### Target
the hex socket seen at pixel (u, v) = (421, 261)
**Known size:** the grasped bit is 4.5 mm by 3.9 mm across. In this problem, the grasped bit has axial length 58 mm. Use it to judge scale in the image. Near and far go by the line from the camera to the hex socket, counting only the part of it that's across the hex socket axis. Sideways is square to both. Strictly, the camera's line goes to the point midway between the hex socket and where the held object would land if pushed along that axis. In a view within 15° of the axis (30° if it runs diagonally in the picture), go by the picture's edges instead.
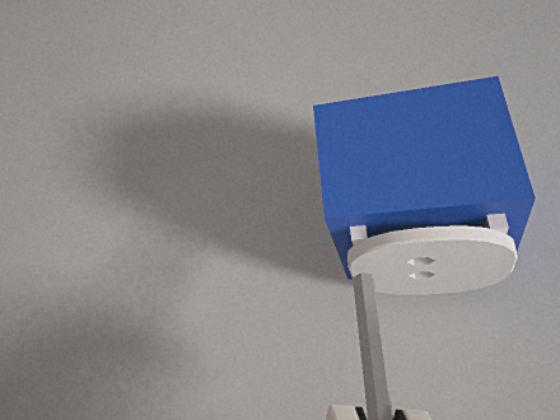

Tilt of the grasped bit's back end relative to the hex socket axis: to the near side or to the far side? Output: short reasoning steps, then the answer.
If it were straight, the grasped bit would be seen about 73° from end-on
It's seen about 57° from end-on
Its back end leans 73 - 57 = 16° to the near side, so its tip points to the far side
Final answer: near side
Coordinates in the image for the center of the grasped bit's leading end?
(363, 278)
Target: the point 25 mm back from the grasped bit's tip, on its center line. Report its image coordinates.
(378, 399)
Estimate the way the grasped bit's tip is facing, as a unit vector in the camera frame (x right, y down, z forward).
[0.15, -0.68, 0.71]
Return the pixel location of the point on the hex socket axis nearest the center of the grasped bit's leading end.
(423, 274)
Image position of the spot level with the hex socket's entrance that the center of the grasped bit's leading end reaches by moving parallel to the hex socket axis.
(361, 265)
